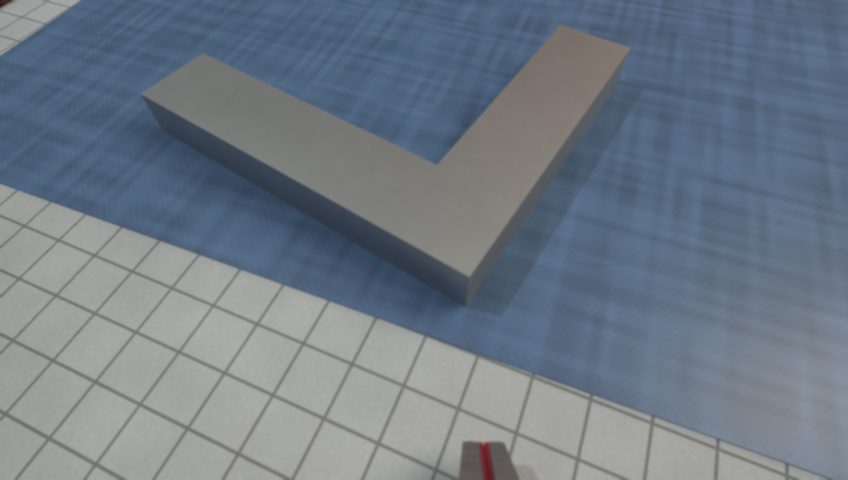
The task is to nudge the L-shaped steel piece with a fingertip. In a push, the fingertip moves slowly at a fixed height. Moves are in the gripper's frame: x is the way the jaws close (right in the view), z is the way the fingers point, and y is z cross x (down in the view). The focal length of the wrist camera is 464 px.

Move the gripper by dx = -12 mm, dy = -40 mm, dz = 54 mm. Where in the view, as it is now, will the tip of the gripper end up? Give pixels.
[427, 196]

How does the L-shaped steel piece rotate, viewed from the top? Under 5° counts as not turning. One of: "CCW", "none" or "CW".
CCW

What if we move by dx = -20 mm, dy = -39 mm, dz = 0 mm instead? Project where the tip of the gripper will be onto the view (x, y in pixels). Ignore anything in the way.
[373, 274]
